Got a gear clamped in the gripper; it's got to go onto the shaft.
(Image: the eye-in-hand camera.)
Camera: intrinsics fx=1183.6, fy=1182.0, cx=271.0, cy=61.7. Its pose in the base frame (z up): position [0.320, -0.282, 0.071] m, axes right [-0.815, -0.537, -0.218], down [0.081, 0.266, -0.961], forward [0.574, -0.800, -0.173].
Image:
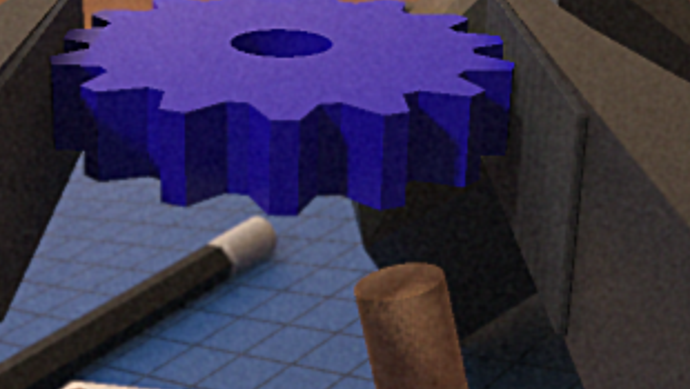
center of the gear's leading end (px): (279, 123)
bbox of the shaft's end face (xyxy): [354, 263, 444, 301]
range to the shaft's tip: 10.6 cm
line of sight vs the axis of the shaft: 69°
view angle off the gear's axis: 70°
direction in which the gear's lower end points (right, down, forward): [-0.01, 0.96, 0.29]
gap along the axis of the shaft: 16.8 mm
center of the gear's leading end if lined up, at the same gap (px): (359, 99)
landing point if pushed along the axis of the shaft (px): (321, 308)
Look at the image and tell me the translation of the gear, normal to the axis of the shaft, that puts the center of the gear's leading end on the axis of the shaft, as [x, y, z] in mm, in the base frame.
[-4.6, -5.8, 0.0]
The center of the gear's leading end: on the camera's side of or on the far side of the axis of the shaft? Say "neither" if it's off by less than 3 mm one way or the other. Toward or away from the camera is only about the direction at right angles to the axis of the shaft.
neither
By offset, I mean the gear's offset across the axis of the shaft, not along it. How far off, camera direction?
2.2 mm too close to the camera.
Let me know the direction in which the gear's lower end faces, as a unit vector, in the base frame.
[0.26, 0.03, -0.97]
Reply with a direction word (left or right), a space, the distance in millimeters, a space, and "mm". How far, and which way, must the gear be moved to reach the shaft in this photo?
right 7.0 mm
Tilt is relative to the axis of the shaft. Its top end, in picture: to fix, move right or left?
left
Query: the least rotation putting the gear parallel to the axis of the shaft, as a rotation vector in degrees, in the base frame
[-2, 15, 0]
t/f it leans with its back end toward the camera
true
